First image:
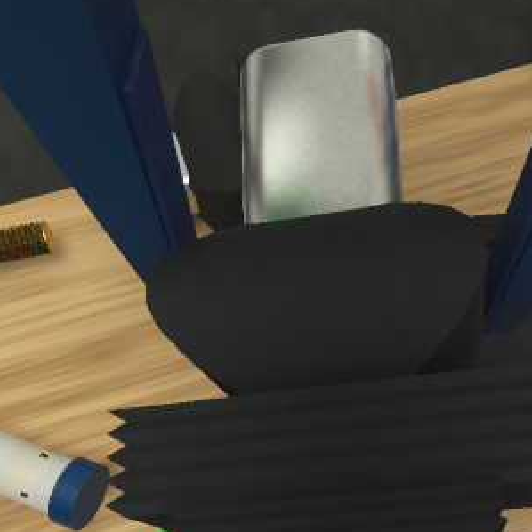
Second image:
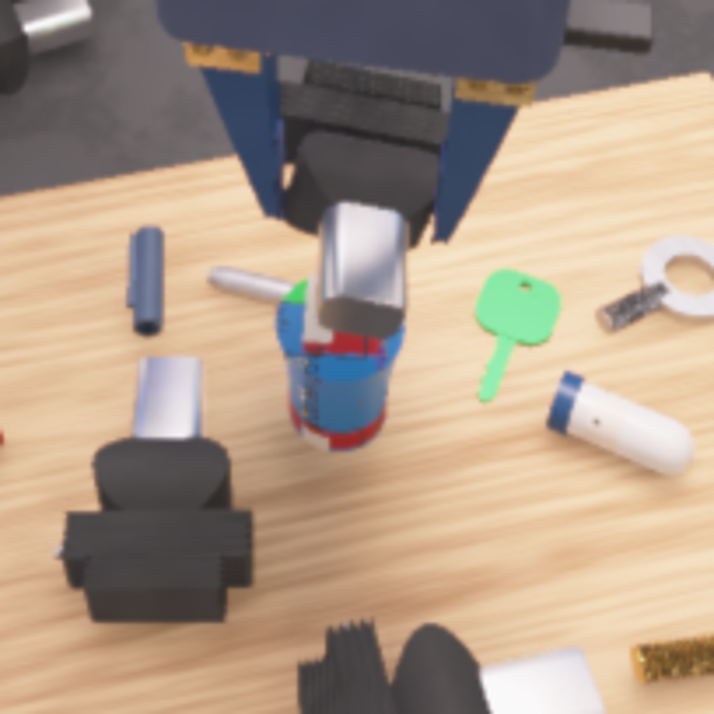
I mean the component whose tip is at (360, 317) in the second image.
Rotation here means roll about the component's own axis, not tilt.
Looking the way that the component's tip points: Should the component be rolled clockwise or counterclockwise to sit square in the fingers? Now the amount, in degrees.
clockwise, 12°
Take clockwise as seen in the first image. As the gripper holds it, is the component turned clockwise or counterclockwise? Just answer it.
counterclockwise
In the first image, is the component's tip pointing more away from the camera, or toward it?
away
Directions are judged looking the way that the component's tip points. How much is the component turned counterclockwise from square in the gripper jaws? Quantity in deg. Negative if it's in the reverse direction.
12
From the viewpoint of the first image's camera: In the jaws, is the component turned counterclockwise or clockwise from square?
counterclockwise
